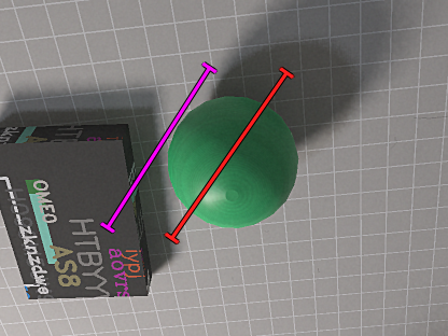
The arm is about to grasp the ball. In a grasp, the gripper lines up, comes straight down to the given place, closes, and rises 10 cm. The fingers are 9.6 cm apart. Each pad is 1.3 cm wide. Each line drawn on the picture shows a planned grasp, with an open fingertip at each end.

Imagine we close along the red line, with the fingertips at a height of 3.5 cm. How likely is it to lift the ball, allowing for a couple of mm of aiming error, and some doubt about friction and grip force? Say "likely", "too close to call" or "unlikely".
likely
